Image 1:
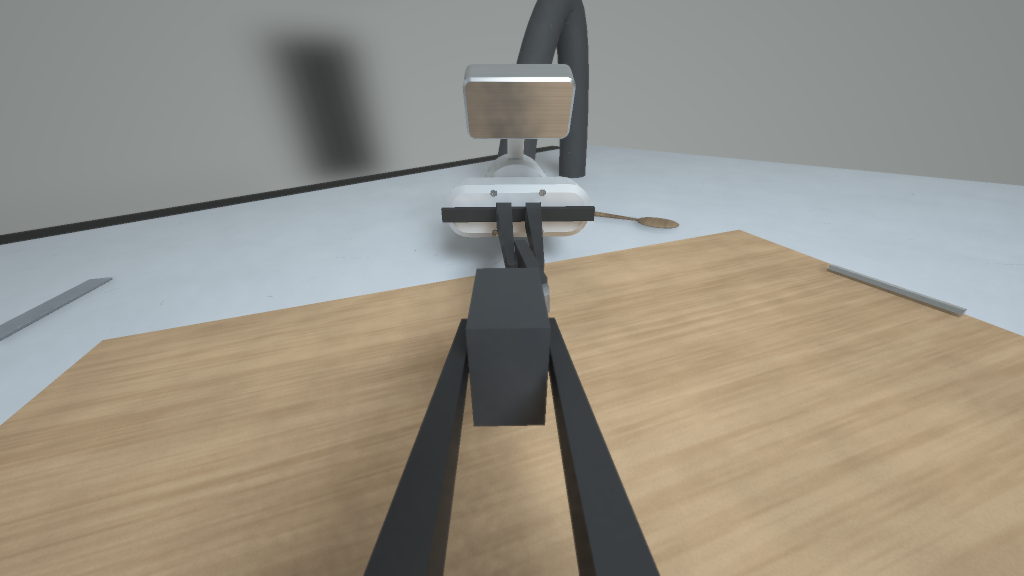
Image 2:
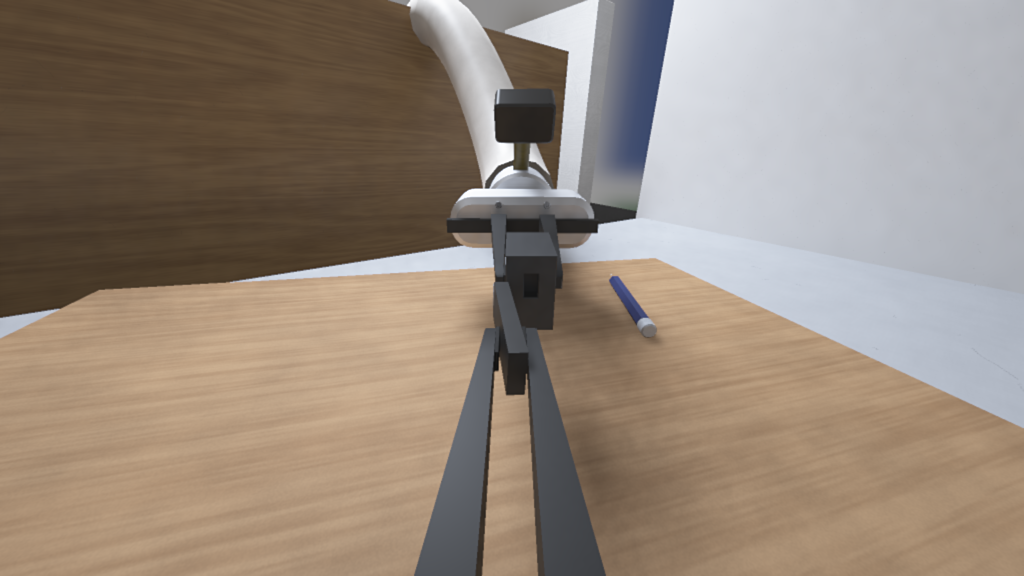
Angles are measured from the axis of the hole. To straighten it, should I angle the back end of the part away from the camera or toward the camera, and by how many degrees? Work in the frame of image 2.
Toward the camera, 2 degrees
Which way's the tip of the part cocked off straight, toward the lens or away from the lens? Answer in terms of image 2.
Toward
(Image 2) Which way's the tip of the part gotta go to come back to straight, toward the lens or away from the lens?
Away
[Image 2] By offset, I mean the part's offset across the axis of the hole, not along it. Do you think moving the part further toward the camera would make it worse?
No
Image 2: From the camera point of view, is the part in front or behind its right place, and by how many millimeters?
Behind, 1.8 mm
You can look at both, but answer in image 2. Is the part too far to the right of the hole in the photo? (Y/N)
N
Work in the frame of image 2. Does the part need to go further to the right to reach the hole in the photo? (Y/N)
Y
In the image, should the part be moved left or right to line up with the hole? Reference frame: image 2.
Right
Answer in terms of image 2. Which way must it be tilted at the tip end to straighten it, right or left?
right
